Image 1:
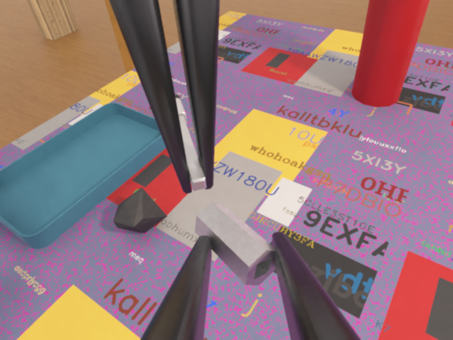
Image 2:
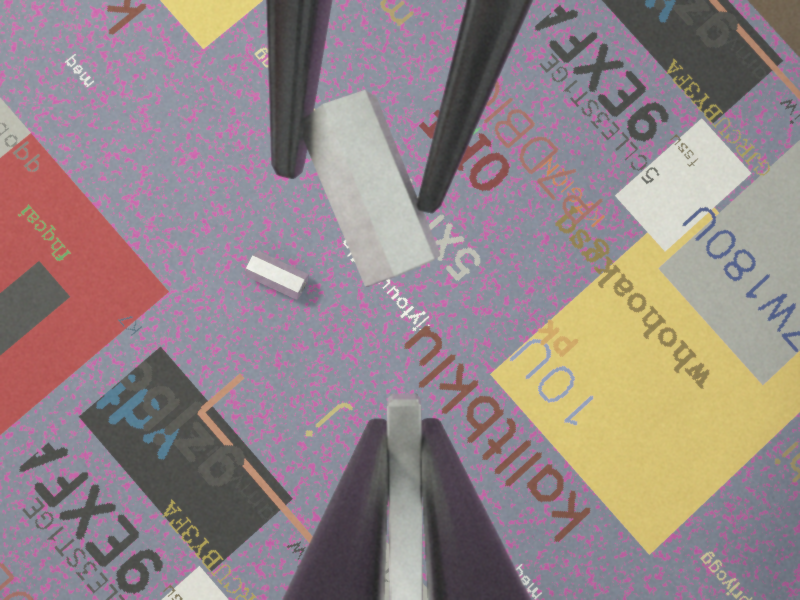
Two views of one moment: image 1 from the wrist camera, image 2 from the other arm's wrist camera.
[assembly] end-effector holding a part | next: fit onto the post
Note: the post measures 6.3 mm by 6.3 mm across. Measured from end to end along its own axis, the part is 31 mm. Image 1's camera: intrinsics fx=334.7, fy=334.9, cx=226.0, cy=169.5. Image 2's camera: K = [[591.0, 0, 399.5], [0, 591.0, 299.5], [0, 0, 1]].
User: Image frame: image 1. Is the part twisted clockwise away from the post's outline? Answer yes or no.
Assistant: Yes
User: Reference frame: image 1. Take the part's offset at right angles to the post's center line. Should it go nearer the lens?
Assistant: No
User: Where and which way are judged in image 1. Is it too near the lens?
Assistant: Yes
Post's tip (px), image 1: (199, 185)
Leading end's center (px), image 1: (209, 218)
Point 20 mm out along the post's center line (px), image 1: (208, 214)
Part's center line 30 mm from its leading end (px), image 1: (260, 265)
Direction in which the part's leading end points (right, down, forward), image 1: [-0.59, -0.43, 0.68]
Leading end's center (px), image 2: (404, 271)
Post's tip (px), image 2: (404, 396)
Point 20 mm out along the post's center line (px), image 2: (402, 291)
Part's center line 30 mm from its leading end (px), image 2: (340, 117)
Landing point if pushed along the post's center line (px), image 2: (405, 398)
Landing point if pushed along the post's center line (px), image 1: (198, 183)
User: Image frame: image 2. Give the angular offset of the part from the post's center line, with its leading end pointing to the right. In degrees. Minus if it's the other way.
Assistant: 22
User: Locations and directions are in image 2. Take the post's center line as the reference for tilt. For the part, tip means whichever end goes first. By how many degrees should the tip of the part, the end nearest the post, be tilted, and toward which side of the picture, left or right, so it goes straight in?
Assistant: 22° to the left
